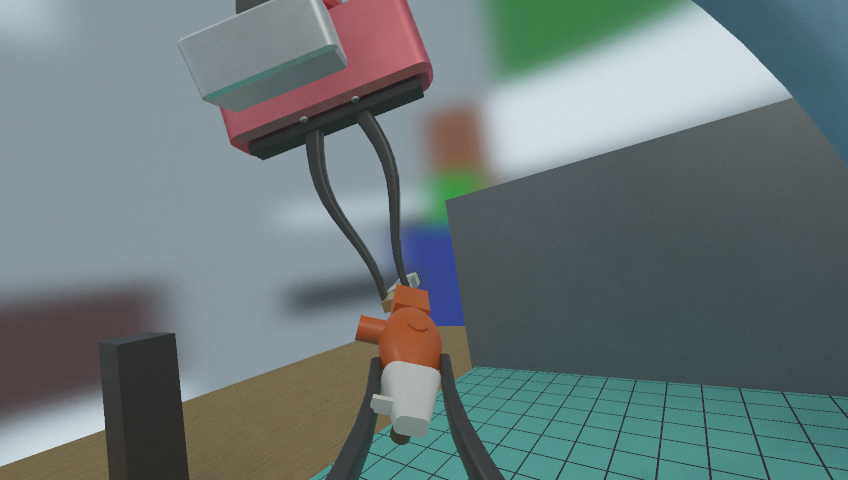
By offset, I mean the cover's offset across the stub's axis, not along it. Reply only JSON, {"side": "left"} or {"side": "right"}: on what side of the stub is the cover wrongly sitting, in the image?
{"side": "right"}
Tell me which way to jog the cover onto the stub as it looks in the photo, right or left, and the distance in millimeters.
Left, 11.1 millimeters
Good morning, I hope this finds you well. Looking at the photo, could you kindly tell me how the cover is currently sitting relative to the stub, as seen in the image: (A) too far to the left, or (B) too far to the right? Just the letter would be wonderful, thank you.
B
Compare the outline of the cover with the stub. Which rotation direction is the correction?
Counterclockwise
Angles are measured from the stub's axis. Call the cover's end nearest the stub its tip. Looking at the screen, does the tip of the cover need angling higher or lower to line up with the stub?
Lower
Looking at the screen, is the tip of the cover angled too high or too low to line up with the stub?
Too high
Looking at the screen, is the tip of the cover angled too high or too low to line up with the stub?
Too high
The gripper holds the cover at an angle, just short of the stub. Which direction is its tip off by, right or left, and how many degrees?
Left, 6 degrees
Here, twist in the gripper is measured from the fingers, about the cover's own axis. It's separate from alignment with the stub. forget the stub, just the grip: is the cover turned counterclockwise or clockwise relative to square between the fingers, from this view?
clockwise
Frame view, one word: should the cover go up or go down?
down
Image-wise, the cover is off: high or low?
High
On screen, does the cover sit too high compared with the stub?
Yes
